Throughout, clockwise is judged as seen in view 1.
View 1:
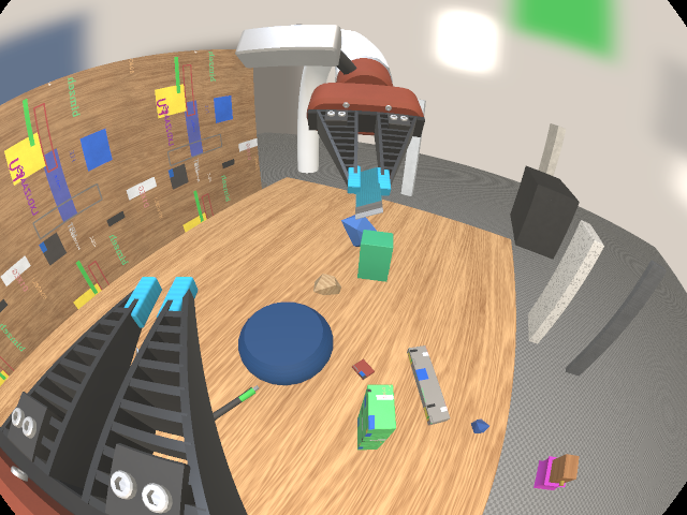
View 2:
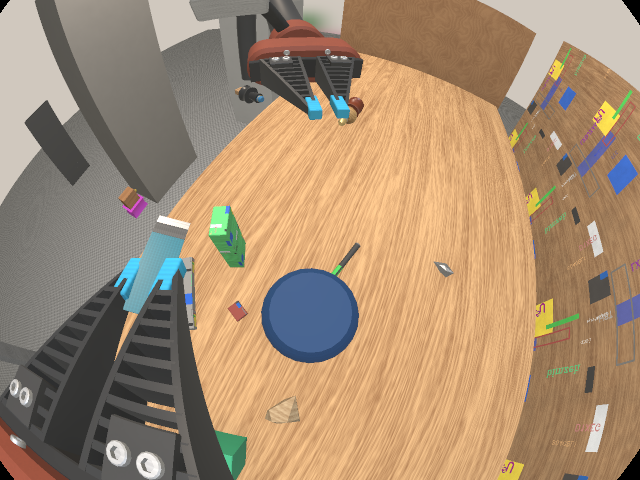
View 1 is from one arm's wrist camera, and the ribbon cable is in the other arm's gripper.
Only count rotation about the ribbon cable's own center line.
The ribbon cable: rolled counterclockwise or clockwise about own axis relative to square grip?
Counterclockwise
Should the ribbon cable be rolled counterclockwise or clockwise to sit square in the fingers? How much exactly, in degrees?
23 degrees clockwise
